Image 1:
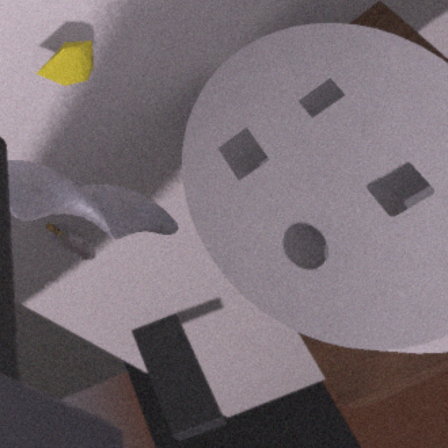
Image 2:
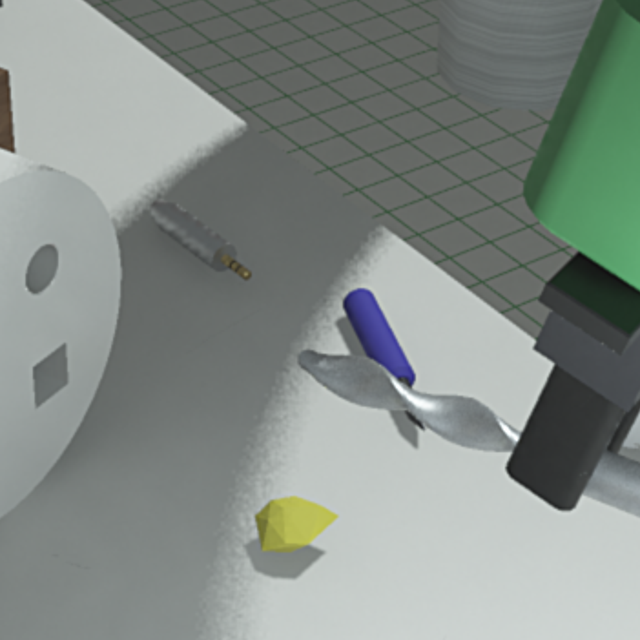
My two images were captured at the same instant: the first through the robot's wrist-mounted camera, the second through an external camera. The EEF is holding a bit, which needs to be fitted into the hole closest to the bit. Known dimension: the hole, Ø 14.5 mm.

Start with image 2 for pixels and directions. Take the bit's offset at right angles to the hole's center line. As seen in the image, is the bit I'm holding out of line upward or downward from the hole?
upward
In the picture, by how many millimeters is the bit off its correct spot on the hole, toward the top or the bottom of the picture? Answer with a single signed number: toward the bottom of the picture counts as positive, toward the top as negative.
-3.4 mm
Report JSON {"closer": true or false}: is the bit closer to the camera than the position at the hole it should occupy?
{"closer": true}
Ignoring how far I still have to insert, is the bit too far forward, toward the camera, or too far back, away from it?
It's too far forward.
